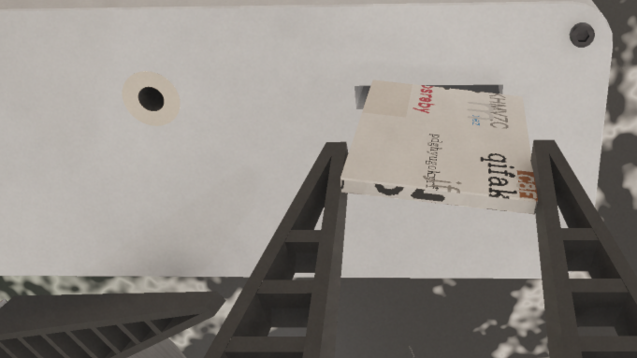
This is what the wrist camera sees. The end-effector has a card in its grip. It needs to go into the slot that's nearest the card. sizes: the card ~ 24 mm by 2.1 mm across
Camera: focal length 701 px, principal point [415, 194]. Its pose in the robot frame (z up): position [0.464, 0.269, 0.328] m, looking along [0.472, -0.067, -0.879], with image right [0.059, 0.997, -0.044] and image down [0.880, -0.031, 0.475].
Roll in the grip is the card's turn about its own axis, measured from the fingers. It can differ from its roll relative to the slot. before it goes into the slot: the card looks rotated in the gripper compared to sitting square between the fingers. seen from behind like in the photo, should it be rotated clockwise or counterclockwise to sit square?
counterclockwise

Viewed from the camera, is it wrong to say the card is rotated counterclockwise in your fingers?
Yes

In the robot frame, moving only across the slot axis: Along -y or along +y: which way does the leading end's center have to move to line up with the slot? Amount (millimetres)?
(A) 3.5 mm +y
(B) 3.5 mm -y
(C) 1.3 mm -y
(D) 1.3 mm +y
B

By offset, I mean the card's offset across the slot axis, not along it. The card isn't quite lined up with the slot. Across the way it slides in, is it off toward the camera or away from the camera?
toward

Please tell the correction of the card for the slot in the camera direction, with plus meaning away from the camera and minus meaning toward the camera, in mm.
+5.0 mm

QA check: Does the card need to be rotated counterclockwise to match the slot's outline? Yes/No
Yes

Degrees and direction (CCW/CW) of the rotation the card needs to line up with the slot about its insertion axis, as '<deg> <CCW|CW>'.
7 CCW

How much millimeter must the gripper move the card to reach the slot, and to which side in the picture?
3.1 mm to the left

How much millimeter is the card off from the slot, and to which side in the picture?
3.1 mm to the right

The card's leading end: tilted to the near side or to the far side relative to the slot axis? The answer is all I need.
near side

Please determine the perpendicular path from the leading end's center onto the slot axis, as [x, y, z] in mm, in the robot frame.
[4.7, -3.5, 0.0]

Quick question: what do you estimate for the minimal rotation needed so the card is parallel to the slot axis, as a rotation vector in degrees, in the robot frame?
[-2, -3, 0]

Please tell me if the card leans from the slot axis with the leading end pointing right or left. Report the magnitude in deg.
1° right

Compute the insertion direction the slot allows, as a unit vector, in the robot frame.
[0.00, 0.00, -1.00]

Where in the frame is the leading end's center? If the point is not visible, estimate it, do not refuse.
[446, 93]

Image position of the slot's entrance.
[428, 97]

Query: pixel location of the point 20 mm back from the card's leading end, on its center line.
[441, 151]

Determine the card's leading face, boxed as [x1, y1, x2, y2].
[372, 79, 522, 108]

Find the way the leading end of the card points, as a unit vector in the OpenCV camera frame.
[0.07, -0.51, 0.85]

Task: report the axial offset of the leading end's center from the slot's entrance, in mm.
11.6

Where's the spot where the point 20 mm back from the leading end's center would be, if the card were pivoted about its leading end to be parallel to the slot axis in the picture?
[446, 145]

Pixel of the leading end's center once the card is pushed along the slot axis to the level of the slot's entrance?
[447, 70]

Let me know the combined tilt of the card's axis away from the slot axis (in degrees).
3
